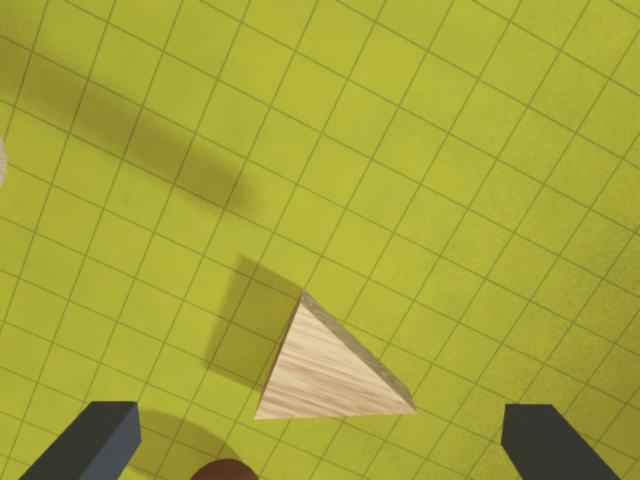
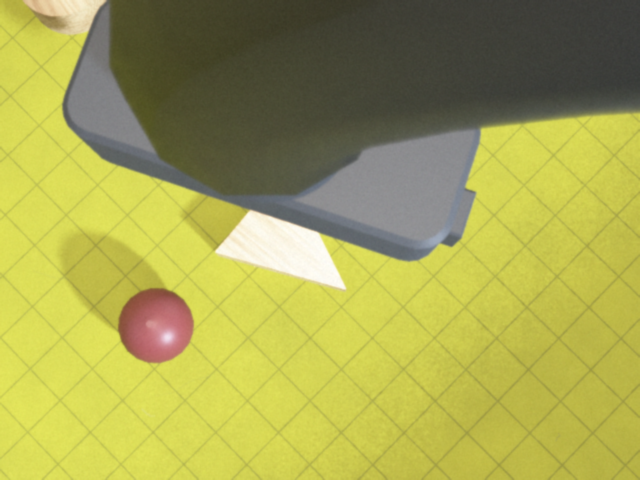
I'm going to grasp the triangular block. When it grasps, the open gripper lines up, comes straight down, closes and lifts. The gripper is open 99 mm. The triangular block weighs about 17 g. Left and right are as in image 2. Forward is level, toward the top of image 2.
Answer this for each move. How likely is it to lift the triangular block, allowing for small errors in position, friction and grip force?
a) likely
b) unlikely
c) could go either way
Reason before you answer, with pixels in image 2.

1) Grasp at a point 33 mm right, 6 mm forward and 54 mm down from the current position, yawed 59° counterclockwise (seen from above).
Open fingertips: [281, 262] and [431, 135]
Their height above the table: 7 mm
Way in: a finger hits the triangular block at [284, 271].
Answer: b
